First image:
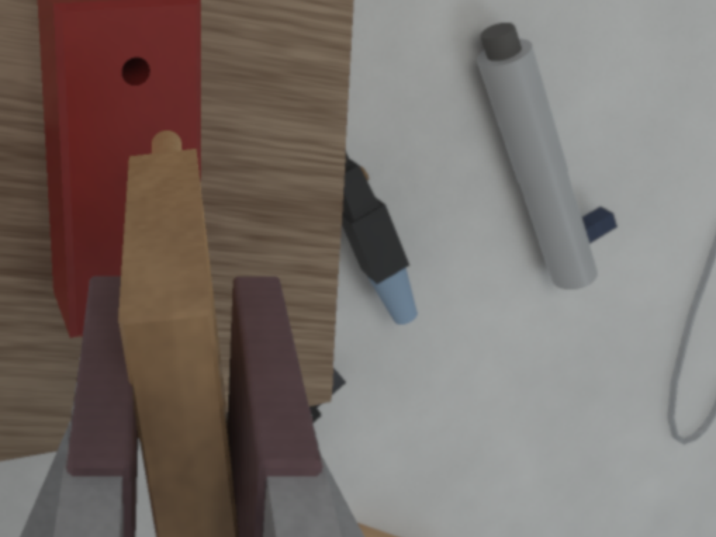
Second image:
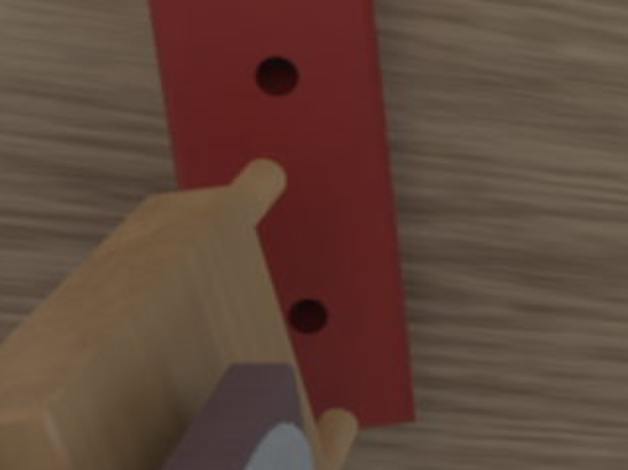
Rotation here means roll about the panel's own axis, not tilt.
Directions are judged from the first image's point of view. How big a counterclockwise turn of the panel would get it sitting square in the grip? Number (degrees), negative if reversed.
-7

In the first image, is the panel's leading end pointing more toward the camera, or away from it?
away

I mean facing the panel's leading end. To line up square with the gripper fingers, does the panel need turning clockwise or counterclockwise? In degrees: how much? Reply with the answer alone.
counterclockwise, 7°

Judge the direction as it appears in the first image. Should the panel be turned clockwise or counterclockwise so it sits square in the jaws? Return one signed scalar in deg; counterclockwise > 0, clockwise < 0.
-7

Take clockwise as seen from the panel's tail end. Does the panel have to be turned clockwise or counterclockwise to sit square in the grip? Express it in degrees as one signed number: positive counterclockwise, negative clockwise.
-7
